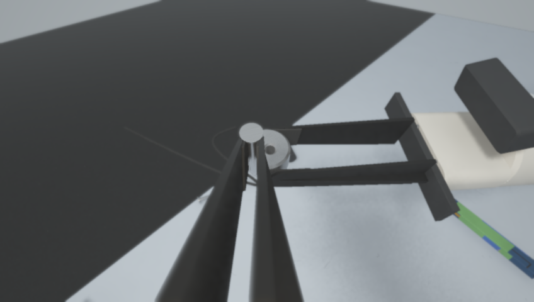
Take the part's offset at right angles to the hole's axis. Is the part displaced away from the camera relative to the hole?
No
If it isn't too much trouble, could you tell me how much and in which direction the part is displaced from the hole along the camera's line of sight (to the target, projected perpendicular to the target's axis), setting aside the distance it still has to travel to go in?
25.6 mm toward the camera
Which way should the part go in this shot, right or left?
It should go right.
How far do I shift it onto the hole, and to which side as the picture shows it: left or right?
10.9 mm to the right
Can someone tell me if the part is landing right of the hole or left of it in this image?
It's landing left of it.
